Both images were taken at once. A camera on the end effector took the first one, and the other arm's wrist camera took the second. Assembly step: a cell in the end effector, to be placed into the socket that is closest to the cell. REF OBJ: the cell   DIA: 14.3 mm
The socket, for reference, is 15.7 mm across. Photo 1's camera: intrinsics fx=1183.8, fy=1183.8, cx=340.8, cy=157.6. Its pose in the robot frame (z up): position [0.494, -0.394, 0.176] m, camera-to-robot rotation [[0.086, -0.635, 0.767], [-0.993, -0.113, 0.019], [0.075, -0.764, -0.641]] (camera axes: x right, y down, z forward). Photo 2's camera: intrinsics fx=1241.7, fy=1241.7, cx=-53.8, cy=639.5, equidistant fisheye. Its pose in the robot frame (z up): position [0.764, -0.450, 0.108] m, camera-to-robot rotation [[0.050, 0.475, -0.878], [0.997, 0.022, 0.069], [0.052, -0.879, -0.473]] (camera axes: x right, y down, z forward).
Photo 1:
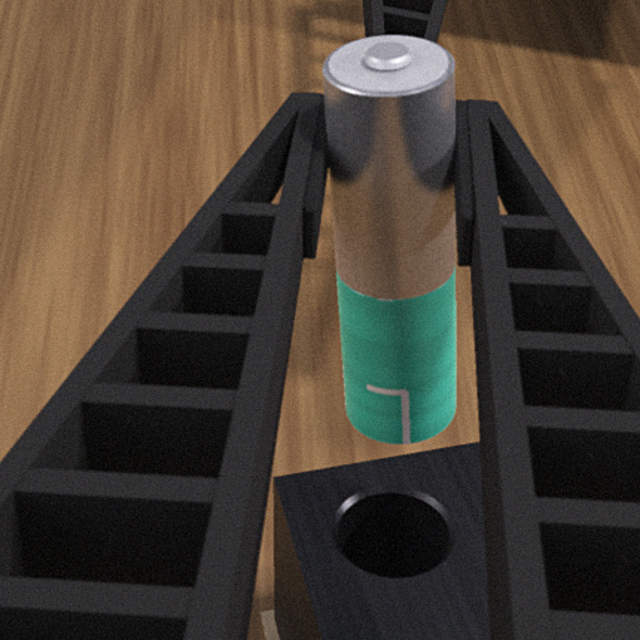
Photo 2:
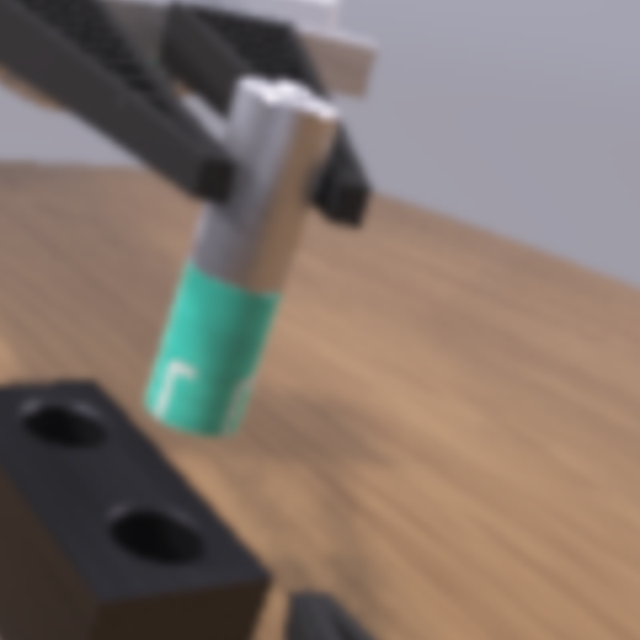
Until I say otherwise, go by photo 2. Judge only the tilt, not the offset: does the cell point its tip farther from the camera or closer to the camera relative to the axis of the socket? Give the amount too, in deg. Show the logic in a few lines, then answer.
If it were straight, the cell would be seen about 63° from end-on
It's seen about 68° from end-on
Its rear end leans 68 - 63 = 5° farther from the camera, so its tip points closer to the camera
Answer: closer, 5°
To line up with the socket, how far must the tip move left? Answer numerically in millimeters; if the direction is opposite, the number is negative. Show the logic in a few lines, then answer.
Tip at (190, 416), socket at (158, 533)
Gap along the axis ≈ 21.6 mm
Pushed straight in, it lands at (158, 534)
Its miss has a component of 0.4 px right
Scale that way ≈ 6.31 px/mm
Offset = 0.4 / 6.31 = 0.1 mm
Answer: 0.1
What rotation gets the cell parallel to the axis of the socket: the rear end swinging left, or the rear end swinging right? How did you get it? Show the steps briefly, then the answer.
Tip at (190, 416)
50 mm back along its center line: (290, 95)
If it were straight, that would be at (272, 95)
The difference has a component of 17.3 px right
At about 7.52 px/mm, that's 17.3 / 7.52 = 2.3 mm
Its rear end leans asin(2.3 / 50) = 3° that way, so its tip points left
Answer: left
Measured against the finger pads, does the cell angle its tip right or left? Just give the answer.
left
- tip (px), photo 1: (400, 406)
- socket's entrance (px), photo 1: (393, 530)
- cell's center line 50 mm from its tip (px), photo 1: (388, 61)
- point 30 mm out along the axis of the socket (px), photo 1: (403, 355)
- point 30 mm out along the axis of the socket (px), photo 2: (203, 366)
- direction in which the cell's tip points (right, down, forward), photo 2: [-0.20, 0.79, 0.57]
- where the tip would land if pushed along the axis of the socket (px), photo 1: (393, 528)
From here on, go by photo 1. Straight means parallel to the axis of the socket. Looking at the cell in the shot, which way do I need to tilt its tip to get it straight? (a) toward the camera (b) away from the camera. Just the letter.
a
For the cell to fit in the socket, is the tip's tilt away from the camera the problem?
Yes
